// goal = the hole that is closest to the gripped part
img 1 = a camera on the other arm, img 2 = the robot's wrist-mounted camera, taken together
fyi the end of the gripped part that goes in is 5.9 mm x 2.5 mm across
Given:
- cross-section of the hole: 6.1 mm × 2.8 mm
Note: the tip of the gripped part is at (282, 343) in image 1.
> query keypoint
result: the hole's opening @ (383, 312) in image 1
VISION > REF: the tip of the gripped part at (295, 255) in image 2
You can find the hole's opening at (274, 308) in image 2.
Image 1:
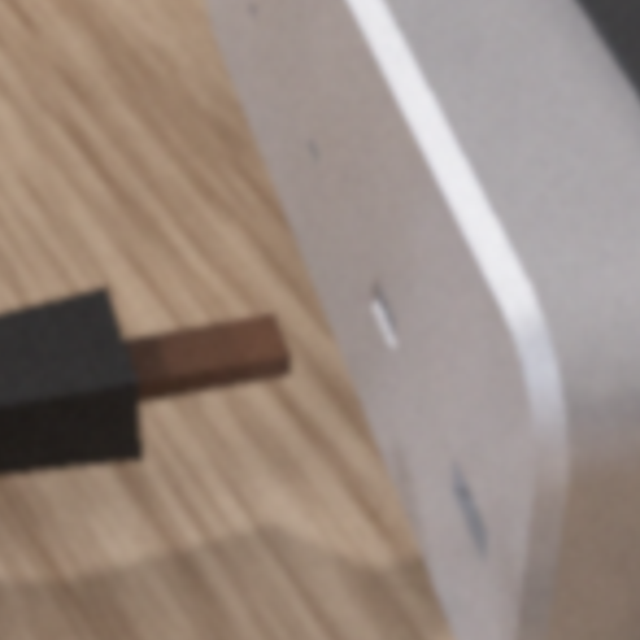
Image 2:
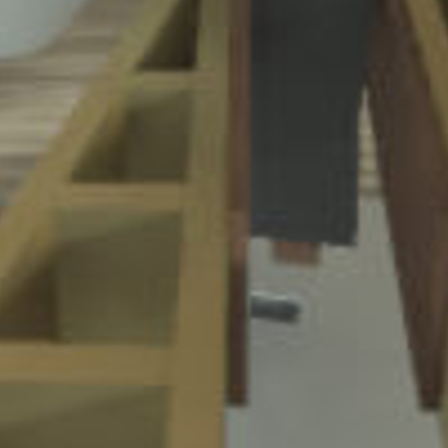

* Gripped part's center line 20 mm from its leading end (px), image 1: (59, 384)
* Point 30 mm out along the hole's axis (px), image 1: (42, 369)
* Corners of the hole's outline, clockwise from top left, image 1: (374, 277), (394, 323), (393, 346), (373, 301)
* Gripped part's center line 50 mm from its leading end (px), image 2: (309, 14)
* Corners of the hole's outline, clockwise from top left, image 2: (250, 294), (300, 301), (298, 323), (248, 316)
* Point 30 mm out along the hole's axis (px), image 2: (281, 200)
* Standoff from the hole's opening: 9 mm
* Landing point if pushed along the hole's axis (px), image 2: (292, 283)
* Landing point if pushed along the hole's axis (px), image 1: (376, 328)
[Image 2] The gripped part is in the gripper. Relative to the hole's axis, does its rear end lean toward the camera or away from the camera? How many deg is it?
0°
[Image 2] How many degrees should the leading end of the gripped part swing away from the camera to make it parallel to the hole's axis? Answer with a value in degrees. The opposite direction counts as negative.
0
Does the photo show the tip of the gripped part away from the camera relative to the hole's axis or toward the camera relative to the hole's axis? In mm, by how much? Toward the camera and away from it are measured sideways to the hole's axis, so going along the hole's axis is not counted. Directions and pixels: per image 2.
Away, 4 mm
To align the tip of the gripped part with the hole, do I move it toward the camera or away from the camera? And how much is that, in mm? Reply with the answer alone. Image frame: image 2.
Toward, 4 mm
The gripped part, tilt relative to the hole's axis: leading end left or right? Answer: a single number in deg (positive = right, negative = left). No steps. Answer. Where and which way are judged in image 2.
1
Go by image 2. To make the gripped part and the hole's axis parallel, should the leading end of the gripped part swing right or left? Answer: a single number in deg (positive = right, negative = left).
-1
